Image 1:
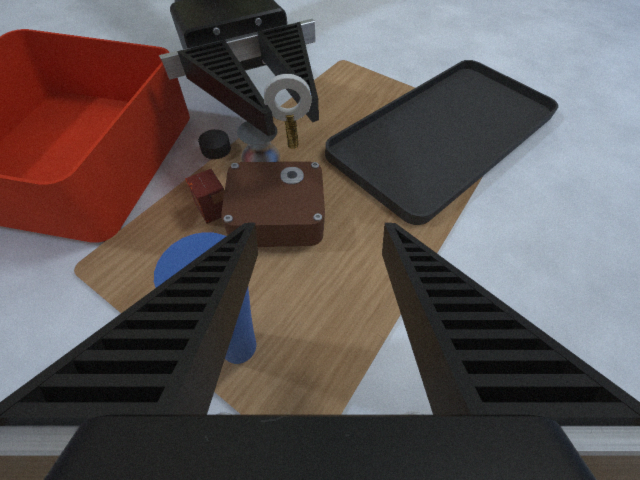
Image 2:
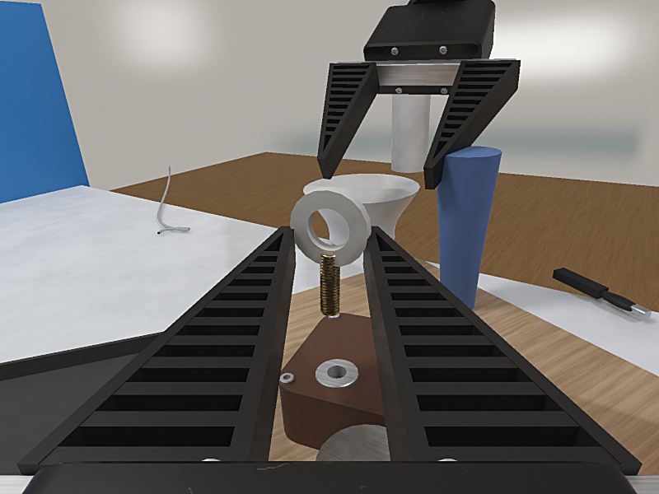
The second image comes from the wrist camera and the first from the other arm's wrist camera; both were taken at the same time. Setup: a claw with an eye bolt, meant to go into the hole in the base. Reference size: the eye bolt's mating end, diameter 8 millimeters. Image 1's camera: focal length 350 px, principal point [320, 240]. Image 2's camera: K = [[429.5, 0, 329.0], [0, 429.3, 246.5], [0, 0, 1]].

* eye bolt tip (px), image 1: [293, 145]
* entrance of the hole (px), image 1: [292, 174]
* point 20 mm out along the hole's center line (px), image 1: [291, 155]
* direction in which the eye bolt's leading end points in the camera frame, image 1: [0.03, 0.59, 0.81]
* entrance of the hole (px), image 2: [336, 371]
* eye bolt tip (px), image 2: [330, 311]
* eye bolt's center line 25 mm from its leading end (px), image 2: [330, 255]
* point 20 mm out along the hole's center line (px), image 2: [334, 332]
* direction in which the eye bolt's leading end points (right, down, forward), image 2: [0.00, 0.90, 0.44]
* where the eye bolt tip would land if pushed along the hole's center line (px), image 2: [333, 370]
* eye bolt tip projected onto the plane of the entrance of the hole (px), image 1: [294, 175]
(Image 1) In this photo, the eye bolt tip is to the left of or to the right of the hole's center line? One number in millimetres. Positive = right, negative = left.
1.8
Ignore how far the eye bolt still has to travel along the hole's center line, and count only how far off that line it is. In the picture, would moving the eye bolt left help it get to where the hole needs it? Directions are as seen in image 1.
Yes
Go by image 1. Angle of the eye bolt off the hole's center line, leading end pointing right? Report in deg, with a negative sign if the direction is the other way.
4
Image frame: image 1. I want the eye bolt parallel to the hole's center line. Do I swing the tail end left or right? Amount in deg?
4 degrees right
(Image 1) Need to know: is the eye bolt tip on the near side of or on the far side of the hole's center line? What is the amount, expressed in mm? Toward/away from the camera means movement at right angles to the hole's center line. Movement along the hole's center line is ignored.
0.6 mm to the near side
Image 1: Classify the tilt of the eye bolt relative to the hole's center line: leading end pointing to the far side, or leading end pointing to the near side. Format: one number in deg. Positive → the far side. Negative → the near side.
-2
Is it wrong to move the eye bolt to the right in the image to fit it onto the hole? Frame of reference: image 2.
No
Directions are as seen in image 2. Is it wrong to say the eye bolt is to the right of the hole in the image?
Yes
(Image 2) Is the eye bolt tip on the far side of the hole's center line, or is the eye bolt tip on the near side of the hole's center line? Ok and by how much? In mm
1.3 mm to the far side
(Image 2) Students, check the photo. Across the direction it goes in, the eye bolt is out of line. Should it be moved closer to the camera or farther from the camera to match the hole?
Closer
